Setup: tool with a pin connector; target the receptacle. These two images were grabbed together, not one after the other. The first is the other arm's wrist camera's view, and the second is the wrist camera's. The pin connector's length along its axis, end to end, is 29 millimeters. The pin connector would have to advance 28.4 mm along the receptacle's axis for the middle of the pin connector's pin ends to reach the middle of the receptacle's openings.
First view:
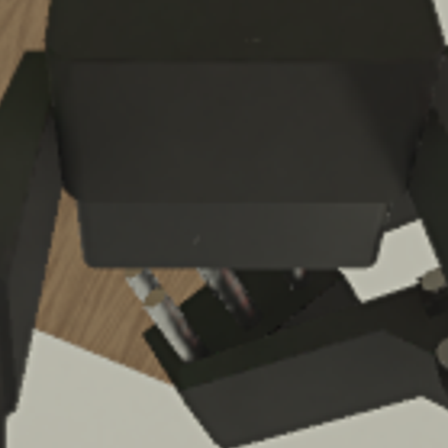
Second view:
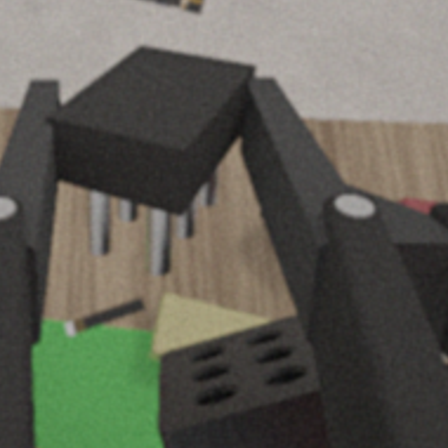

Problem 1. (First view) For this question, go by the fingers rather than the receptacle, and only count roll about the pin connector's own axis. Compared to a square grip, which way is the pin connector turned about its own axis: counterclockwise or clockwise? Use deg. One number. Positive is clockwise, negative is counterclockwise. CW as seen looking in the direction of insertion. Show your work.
Across its leading end, its midline runs from (136, 288) to (253, 199)
Square in the fingers, that would run from (133, 268) to (261, 217)
So it's rolled about 28° clockwise
Answer: +28

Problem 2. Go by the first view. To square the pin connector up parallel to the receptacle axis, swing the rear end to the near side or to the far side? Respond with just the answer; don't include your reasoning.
Far side

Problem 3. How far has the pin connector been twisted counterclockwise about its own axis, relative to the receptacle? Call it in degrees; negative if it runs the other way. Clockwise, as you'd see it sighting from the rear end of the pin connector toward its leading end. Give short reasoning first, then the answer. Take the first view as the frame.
Across its leading end, its midline runs from (136, 288) to (253, 199)
Matched to the receptacle, that would run from (133, 268) to (261, 217)
So it's rolled about 28° clockwise
Answer: -28

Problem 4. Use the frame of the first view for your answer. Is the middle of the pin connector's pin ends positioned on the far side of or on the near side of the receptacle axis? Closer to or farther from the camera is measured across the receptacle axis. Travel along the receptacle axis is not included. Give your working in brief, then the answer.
The first view: leading end at (196, 243), receptacle at (226, 181)
The second view: leading end at (155, 223), receptacle at (241, 363)
Let g be the gap along the axis, d the offset away from the first view's camera, and s the offset to the right in the first view
s ≈ -4.8 mm
In the first view it looks 11.7 mm out along the axis: 0.62 g - 0.79 d - 0.02 s = 11.7
In the second view it looks 28.4 mm out along the axis: 0.96 g - 0.02 d - 0.29 s = 28.4
Solving: g = 28.3 mm, d = 7.5 mm
Answer: Far side

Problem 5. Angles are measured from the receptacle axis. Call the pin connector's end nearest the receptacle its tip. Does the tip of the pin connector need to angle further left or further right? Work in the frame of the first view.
Further right

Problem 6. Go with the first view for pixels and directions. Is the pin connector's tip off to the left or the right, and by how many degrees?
The left, 31°
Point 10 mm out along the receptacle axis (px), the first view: (224, 219)
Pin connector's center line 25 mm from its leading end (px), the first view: (258, 334)
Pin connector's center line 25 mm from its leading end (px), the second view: (158, 109)
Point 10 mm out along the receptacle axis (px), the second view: (225, 309)
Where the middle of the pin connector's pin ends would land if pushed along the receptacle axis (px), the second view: (200, 367)
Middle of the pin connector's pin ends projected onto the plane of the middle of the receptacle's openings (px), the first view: (198, 144)
